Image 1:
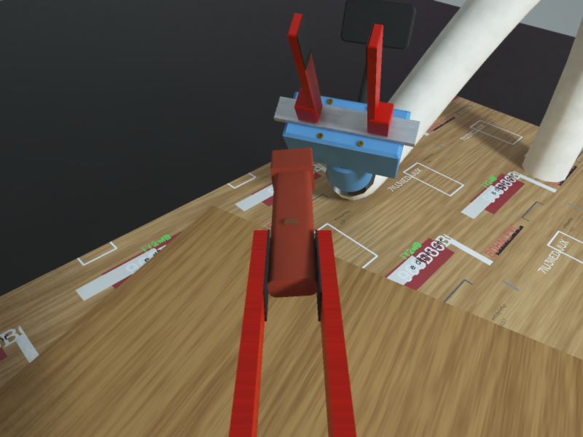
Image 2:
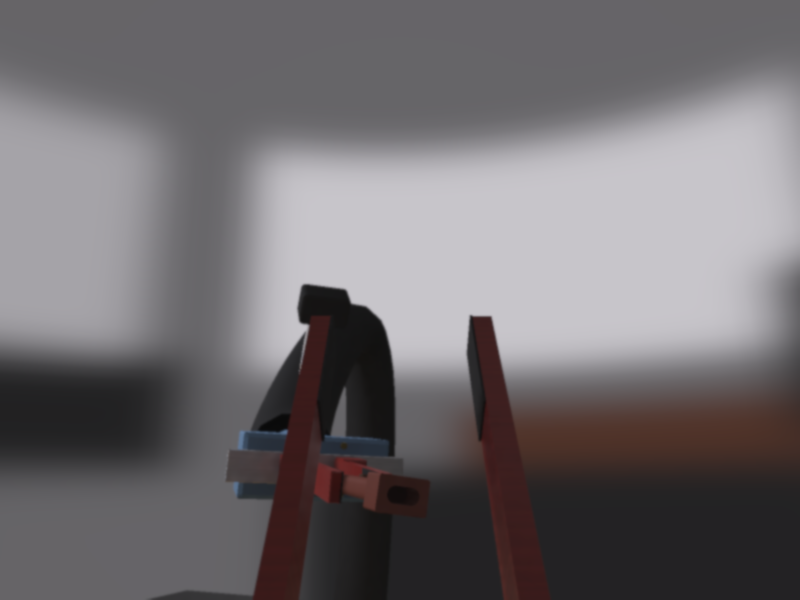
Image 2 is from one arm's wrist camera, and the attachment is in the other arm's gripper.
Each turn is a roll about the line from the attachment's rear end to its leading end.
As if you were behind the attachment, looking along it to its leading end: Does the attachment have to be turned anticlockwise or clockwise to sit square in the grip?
Clockwise
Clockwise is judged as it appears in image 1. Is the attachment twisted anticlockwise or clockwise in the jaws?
Anticlockwise
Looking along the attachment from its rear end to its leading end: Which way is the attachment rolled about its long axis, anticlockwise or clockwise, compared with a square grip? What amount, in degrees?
5.5° anticlockwise
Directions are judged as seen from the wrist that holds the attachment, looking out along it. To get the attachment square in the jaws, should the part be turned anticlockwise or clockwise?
Clockwise
